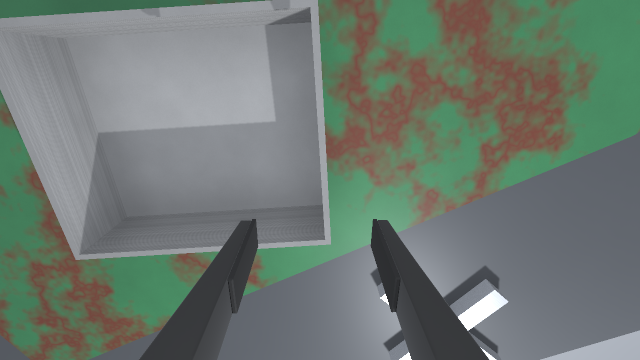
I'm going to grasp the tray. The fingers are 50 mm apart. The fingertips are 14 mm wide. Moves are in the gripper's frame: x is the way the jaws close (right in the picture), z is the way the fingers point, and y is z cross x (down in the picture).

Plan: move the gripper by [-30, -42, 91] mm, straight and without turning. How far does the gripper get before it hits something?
About 67 mm

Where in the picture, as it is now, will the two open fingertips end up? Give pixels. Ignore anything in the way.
[232, 106] and [307, 106]

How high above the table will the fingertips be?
24 mm

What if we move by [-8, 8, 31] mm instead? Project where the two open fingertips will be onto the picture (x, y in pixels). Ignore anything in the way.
[253, 215] and [345, 215]
